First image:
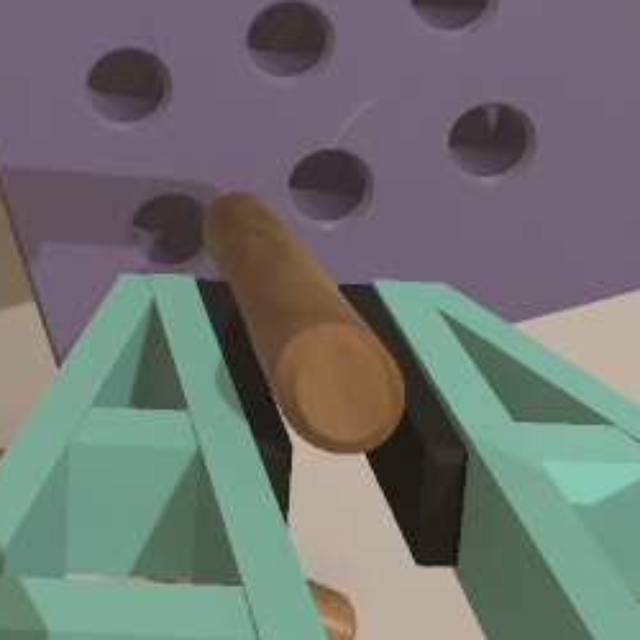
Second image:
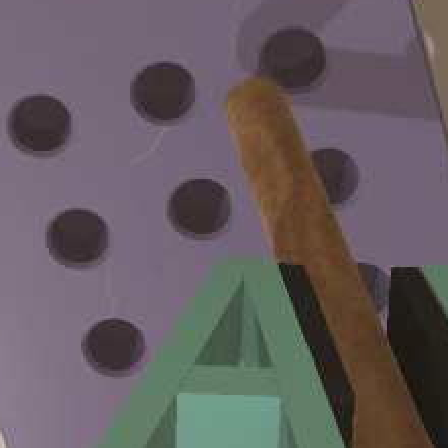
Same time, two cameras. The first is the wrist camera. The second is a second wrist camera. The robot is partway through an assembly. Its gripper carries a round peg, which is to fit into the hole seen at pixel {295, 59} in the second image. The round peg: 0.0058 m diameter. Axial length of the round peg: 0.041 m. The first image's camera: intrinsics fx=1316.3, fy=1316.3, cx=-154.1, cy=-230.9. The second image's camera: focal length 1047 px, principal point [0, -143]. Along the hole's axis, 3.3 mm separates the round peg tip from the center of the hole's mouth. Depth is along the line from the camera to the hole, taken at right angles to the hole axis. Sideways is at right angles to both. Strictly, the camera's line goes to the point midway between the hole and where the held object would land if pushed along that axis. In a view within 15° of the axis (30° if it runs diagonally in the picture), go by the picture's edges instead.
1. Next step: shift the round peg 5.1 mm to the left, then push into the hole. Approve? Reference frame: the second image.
Not yet. That move goes the wrong way. Tilt the round peg's back end 22° toward the viewer, pivoting on its leading end. Move the round peg 5.1 mm to the right. Then slide it straight in.
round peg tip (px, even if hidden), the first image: [240, 228]
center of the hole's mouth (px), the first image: [170, 233]
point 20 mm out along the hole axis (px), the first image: [239, 400]
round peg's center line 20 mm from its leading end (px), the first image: [277, 288]
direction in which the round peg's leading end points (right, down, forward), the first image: [0.18, 0.16, 0.97]
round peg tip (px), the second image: [251, 95]
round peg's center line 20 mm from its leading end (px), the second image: [320, 276]
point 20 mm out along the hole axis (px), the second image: [340, 157]
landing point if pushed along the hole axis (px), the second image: [246, 81]
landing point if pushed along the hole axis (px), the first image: [229, 206]
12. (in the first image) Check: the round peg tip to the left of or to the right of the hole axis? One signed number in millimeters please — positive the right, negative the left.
5.1
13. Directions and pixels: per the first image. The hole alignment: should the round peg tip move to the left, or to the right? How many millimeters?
5.1 mm left
